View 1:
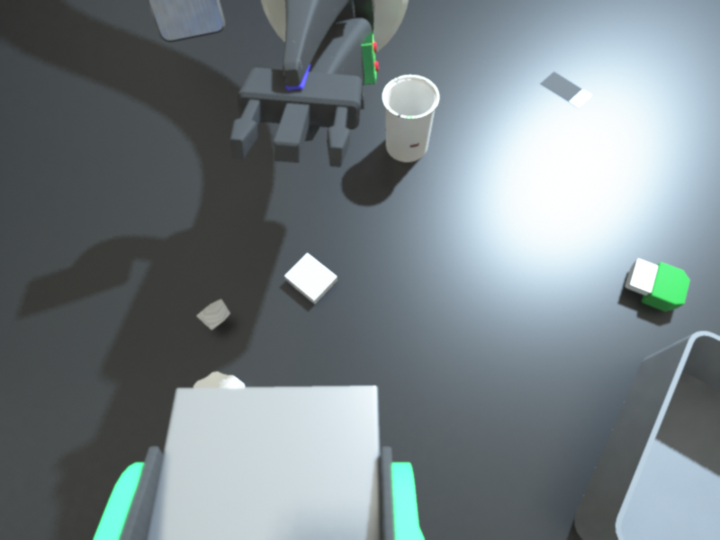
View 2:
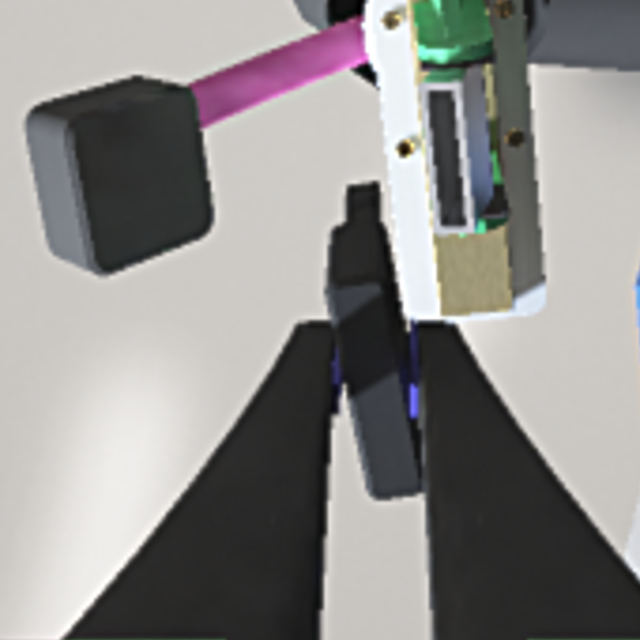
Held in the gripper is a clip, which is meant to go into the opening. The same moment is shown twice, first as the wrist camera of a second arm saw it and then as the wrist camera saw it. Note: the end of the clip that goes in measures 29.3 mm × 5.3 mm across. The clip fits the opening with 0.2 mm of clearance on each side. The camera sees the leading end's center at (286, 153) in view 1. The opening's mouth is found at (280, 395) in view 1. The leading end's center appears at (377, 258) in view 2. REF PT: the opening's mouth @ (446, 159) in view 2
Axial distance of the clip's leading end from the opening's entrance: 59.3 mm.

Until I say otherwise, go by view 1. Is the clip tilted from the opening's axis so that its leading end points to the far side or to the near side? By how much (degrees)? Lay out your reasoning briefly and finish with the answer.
Leading end at (286, 153)
30 mm back along its center line: (302, 100)
If it were straight, that would be at (294, 74)
The difference has a component of 22.1 px to the far side
At about 3.05 px/mm, that's 22.1 / 3.05 = 7.2 mm
Its rear end leans asin(7.2 / 30) = 14° that way, so its leading end points to the near side
Answer: Near side, 14°
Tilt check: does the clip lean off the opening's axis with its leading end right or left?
Left
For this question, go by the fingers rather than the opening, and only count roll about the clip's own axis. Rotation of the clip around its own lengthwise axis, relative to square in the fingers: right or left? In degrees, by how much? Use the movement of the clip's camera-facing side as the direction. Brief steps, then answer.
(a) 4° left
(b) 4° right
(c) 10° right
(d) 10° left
Across its leading end, its midline runs from (230, 148) to (341, 157)
Square in the fingers, that would run from (232, 157) to (341, 148)
So it's rolled about 10° right
Answer: c
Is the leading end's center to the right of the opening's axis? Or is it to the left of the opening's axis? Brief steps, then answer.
Leading end at (286, 153), opening at (280, 395)
Gap along the axis ≈ 59.3 mm
Pushed straight in, it lands at (262, 398)
Its miss has a component of 17.0 px left
Scale that way ≈ 5.93 px/mm
Offset = 17.0 / 5.93 = 2.9 mm
Answer: Left
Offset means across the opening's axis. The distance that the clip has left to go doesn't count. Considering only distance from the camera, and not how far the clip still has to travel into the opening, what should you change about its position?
Move it closer to the camera
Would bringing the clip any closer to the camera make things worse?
No
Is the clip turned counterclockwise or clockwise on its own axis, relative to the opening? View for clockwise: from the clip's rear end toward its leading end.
Counterclockwise
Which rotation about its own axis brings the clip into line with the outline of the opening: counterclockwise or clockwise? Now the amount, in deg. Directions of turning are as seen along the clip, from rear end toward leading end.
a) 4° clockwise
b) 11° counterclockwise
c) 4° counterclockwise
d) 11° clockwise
a
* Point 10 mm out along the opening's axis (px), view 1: (284, 341)
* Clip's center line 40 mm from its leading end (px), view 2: (377, 387)
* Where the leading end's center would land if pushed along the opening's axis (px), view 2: (451, 144)
